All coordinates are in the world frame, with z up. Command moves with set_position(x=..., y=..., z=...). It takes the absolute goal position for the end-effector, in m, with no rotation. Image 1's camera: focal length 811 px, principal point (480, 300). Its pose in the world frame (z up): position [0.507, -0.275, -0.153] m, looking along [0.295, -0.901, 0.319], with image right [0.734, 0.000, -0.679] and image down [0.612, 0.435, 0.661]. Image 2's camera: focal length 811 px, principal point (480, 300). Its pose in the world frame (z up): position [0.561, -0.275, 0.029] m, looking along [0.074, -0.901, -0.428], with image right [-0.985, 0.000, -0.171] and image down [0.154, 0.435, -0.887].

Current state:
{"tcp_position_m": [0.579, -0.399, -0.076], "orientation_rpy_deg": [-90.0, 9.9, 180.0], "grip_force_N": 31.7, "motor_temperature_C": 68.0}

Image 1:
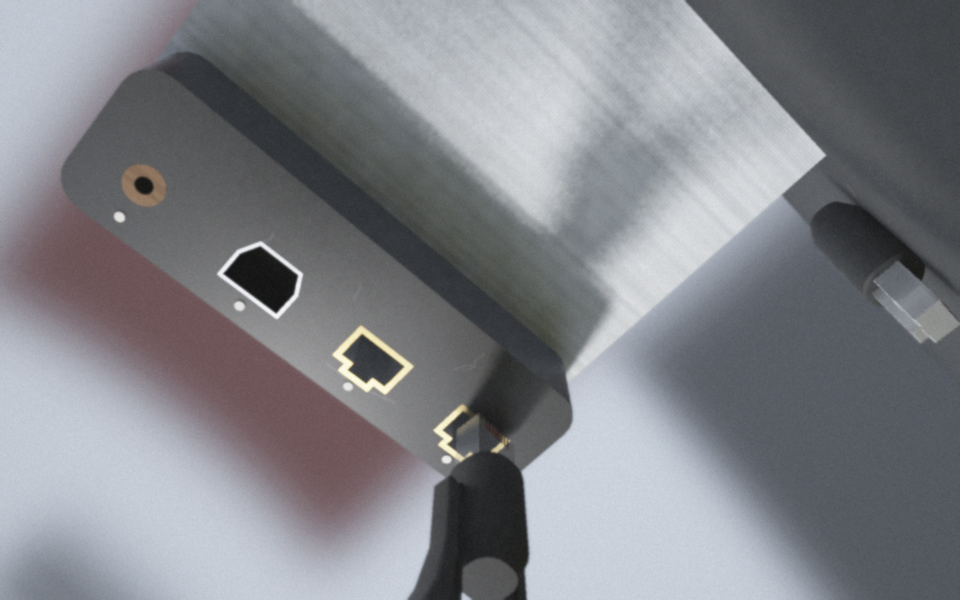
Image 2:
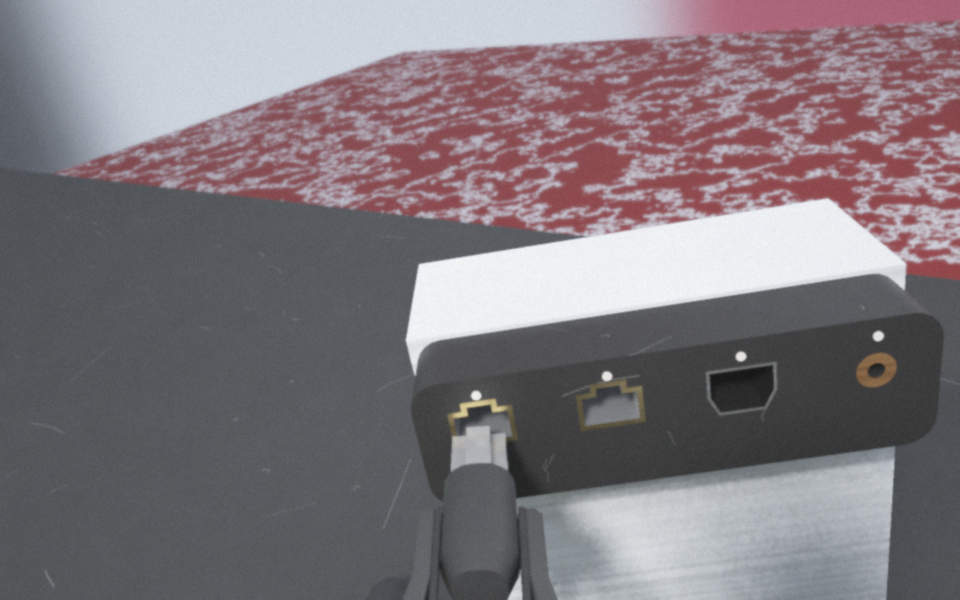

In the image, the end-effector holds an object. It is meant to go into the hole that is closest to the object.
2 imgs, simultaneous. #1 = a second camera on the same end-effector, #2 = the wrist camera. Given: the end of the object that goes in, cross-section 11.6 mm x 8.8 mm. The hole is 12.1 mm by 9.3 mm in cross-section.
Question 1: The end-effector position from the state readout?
[0.579, -0.399, -0.076]

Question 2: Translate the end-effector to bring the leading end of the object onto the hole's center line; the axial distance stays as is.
set_position(x=0.578, y=-0.399, z=-0.073)
